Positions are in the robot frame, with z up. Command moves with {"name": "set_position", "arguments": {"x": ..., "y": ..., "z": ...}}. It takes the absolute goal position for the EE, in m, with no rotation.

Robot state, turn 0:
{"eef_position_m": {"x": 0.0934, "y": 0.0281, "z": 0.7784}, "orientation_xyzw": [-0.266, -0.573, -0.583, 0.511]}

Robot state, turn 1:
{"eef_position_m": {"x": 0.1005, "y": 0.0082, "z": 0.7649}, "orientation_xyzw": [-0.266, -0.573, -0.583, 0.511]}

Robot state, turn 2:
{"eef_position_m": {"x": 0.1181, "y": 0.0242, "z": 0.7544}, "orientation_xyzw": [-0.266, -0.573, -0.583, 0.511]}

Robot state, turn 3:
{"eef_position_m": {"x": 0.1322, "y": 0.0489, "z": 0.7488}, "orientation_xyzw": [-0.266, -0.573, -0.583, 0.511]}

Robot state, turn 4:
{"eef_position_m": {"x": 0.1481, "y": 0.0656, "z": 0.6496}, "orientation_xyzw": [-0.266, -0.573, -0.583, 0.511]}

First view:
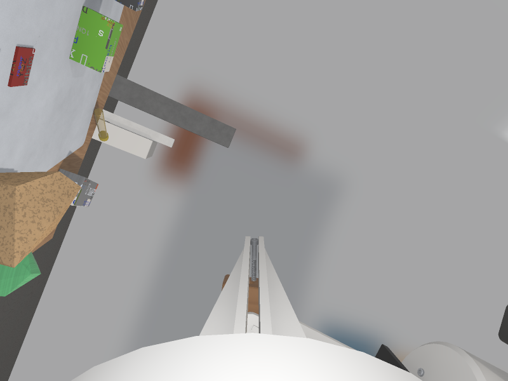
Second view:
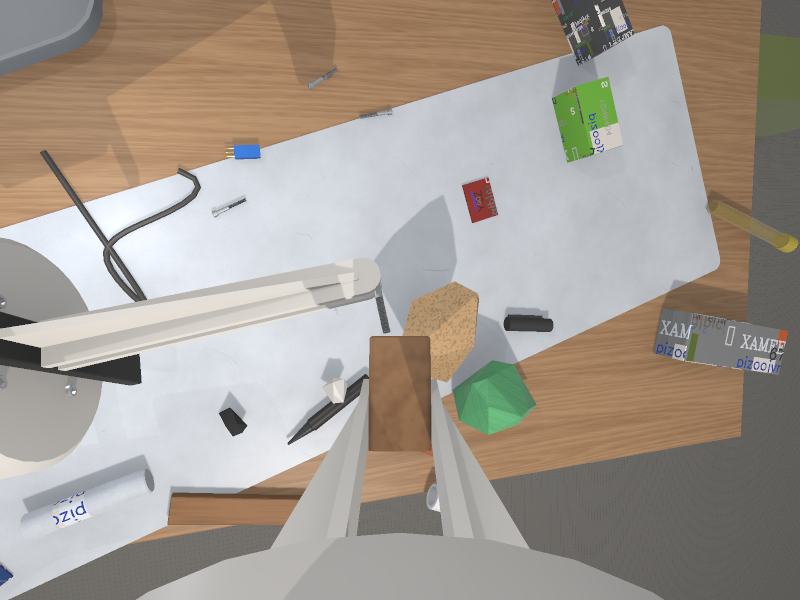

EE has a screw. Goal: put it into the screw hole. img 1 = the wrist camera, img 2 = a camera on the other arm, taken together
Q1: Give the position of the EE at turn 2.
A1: {"x": 0.1181, "y": 0.0242, "z": 0.7544}
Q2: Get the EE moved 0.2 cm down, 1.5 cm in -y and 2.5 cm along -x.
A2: {"name": "set_position", "arguments": {"x": 0.1231, "y": 0.0506, "z": 0.6476}}
